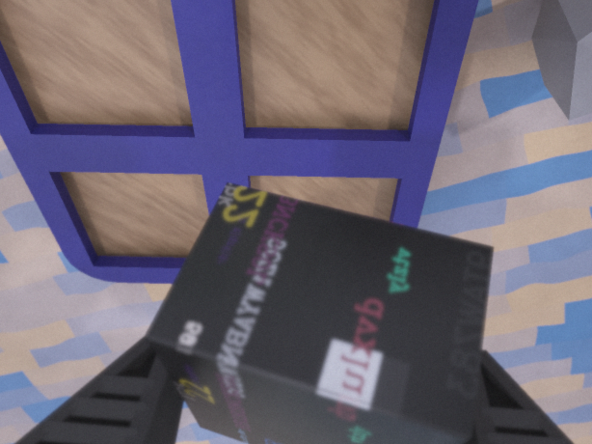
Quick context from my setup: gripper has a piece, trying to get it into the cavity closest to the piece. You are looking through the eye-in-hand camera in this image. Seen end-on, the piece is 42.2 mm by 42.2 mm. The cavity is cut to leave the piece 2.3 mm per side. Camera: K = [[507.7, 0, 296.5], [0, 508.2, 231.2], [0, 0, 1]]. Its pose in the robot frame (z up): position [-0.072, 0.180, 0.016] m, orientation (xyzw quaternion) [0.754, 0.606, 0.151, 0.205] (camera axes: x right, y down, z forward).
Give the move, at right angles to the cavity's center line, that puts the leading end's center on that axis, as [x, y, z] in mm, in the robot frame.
[-10.9, 0.6, 3.6]
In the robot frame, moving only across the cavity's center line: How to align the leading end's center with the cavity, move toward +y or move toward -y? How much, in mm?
0.6 mm +y
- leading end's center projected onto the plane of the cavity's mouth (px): (336,103)
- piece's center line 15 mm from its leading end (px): (323,352)
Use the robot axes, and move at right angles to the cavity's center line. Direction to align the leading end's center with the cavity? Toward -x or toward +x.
-x
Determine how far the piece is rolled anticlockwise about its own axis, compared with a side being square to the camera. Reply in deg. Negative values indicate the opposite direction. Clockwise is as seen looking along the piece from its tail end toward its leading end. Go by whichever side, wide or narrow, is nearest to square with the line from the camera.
5
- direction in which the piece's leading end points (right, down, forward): [0.31, -0.77, 0.56]
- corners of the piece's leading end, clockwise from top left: (231,182), (490,245), (433,355), (252,303)
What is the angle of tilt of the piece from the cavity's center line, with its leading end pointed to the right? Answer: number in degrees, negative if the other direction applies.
17
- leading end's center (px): (345,280)
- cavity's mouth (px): (331,64)
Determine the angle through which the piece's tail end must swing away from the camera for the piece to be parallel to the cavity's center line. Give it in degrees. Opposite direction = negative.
-4
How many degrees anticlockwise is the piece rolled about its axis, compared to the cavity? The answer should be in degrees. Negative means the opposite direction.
0
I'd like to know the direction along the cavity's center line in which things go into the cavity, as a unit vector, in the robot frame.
[-0.31, 0.07, -0.95]
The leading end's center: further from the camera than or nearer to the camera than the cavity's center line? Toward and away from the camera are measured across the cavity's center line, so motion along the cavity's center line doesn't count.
further
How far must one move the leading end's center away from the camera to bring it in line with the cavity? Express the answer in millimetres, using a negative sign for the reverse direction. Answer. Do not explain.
-11.5
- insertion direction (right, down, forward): [0.02, -0.74, 0.67]
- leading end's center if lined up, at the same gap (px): (338,241)
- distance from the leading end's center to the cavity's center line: 11.5 mm
